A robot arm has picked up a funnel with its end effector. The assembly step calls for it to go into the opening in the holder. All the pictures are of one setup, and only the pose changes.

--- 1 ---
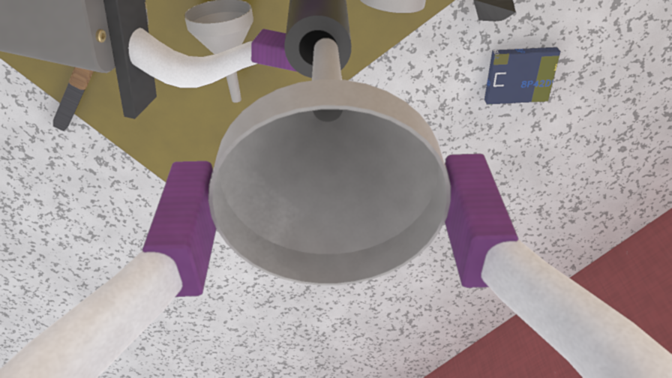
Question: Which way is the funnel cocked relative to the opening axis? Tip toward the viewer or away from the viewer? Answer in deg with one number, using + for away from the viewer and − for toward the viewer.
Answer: 0.0
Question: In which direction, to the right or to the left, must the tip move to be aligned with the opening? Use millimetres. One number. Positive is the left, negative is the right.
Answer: 2.7
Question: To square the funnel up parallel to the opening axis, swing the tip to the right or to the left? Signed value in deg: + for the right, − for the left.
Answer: 0.0
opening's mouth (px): (318, 48)
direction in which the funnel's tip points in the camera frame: [-0.03, -0.65, 0.76]

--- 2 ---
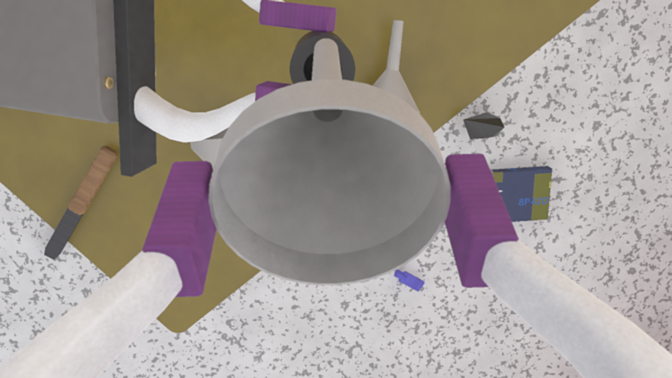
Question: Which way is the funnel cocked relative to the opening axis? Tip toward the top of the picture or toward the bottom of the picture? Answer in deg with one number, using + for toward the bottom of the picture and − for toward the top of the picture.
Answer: -20.2
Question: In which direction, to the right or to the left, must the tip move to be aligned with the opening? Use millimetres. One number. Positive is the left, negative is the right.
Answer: 1.2
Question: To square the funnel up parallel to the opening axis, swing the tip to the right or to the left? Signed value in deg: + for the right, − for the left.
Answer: -0.8
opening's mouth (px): (322, 69)
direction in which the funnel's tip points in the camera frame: [-0.03, -0.65, 0.76]

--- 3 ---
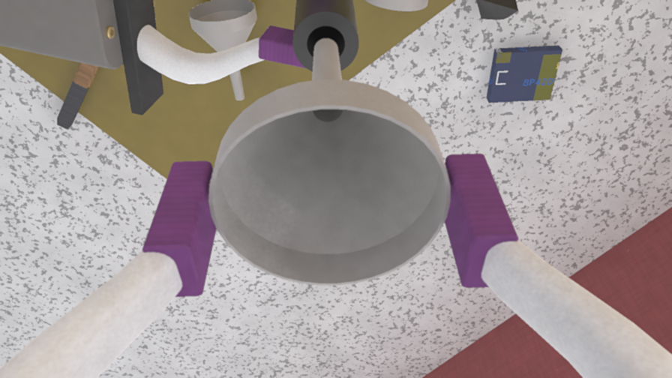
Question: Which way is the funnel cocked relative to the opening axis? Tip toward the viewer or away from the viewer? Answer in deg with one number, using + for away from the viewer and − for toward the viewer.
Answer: 0.0
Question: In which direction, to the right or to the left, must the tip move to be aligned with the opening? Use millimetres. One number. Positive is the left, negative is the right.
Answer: 0.0
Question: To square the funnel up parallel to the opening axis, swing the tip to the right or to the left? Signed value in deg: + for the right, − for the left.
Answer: 0.0
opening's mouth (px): (325, 44)
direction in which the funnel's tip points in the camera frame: [-0.03, -0.65, 0.76]

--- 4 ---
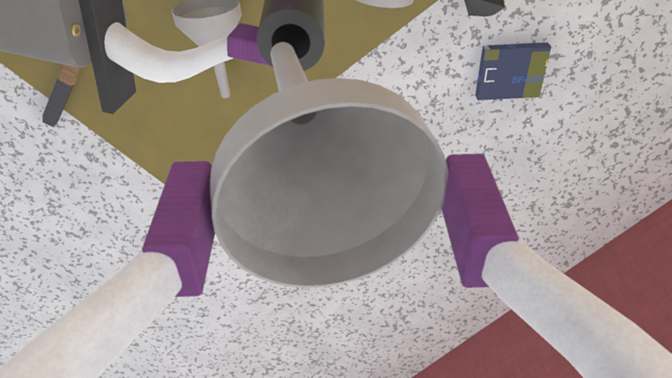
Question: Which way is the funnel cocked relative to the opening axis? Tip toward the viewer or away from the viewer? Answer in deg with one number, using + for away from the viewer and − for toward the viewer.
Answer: 2.7
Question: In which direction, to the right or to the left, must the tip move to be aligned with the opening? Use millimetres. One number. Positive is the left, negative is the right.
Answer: -2.4
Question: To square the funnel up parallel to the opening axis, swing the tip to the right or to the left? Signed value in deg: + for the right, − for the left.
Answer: 11.1
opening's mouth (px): (290, 42)
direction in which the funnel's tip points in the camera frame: [-0.23, -0.63, 0.74]

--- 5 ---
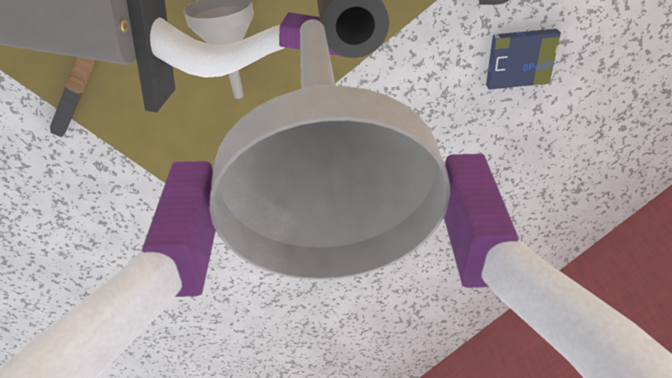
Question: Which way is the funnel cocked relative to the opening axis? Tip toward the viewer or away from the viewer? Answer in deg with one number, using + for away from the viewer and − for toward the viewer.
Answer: -5.5
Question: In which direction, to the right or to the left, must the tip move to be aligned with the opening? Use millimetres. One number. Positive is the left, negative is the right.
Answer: -14.2
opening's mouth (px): (355, 26)
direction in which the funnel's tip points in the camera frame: [-0.09, -0.72, 0.69]

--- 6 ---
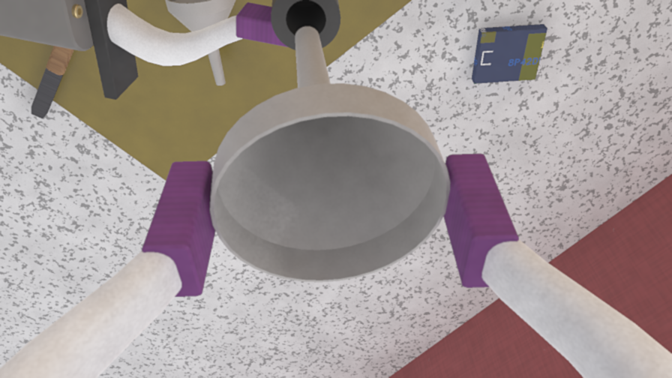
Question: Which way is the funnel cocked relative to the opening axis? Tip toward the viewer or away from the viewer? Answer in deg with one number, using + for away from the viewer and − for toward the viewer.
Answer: -2.2
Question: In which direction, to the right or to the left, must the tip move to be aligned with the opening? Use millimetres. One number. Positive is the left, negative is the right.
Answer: 0.1
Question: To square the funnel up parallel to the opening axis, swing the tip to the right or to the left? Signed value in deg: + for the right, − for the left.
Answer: 2.8
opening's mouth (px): (306, 19)
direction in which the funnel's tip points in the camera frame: [-0.11, -0.70, 0.71]
